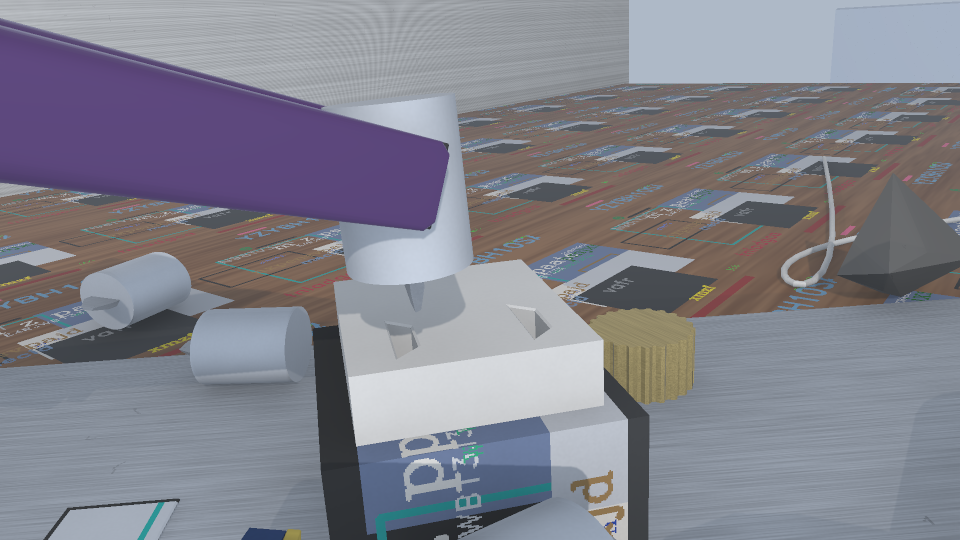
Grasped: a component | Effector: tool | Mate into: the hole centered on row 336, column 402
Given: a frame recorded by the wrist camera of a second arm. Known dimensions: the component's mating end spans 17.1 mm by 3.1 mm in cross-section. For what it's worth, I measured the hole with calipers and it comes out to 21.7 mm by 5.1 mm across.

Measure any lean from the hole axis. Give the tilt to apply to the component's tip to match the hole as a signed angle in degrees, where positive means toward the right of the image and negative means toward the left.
-3°
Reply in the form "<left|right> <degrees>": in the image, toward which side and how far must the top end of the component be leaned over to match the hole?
right 3
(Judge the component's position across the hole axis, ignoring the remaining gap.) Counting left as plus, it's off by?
-3 mm
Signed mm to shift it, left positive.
3 mm
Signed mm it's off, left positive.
-3 mm
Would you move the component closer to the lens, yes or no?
No
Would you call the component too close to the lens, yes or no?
Yes
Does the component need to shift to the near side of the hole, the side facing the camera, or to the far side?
far
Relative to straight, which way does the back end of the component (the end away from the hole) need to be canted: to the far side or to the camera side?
Camera side
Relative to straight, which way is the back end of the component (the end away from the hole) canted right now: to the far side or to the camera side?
Far side
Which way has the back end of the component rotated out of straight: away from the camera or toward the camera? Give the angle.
Away from the camera, 3°
